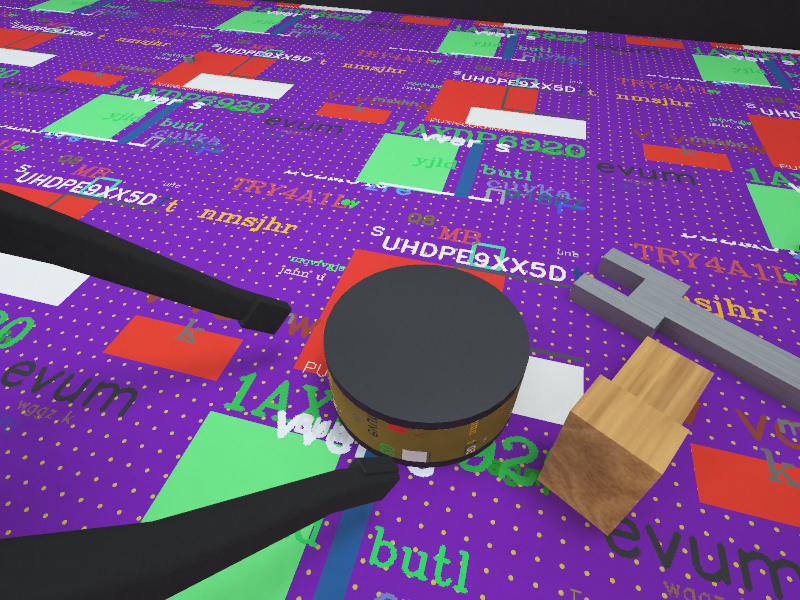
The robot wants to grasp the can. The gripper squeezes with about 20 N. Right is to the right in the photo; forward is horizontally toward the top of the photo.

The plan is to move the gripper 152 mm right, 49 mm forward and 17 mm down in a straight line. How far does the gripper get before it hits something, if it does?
About 22 mm
